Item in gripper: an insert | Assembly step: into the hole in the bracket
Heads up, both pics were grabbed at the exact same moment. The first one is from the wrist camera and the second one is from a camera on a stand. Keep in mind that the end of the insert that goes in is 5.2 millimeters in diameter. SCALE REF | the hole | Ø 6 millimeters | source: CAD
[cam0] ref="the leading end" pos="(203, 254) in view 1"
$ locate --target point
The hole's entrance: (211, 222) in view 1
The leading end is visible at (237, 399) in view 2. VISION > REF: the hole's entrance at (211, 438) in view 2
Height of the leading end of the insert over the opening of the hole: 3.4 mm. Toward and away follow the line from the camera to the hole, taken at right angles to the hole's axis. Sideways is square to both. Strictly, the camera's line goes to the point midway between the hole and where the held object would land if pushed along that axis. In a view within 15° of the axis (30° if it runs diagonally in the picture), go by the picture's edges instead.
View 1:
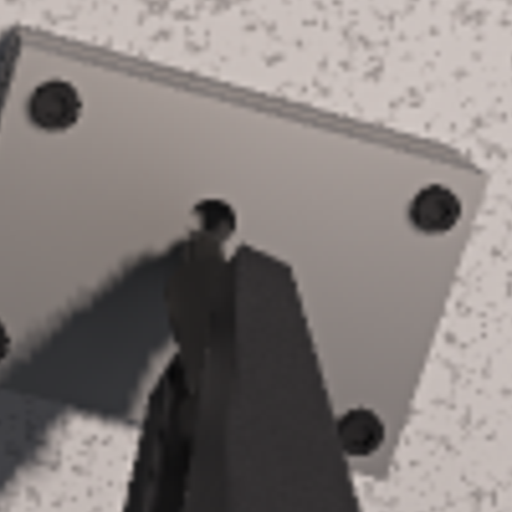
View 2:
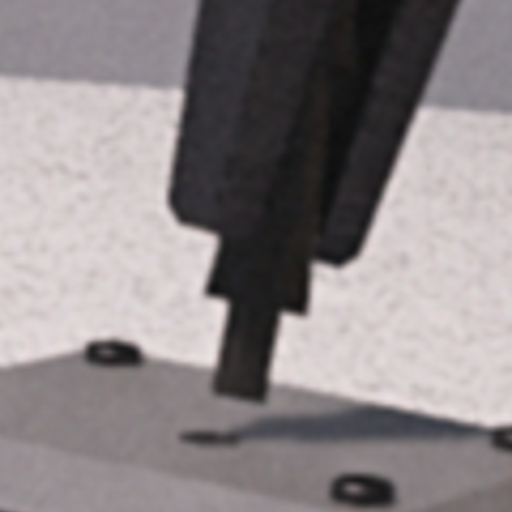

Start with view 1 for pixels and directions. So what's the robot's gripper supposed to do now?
Tilt the insert's rear end 10° right and 11° towards the camera, pivoting on its leading end. Shift the insert 3 mm right and 2 mm towards the camera. Then slide it straight in.
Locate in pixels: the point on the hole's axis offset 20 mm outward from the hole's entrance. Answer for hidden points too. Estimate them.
(240, 273)
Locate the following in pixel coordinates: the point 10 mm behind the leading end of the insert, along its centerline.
(210, 301)
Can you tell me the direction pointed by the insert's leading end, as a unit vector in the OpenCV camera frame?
[-0.08, -0.44, 0.89]
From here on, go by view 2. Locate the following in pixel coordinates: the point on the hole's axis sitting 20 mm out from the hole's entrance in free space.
(222, 227)
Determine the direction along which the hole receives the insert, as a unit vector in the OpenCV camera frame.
[-0.11, 0.95, 0.28]
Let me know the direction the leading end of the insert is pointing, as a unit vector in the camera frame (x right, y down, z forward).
[-0.20, 0.98, 0.05]
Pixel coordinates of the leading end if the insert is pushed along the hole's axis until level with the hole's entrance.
(235, 434)
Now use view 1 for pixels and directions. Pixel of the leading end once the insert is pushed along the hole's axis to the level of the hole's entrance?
(198, 246)
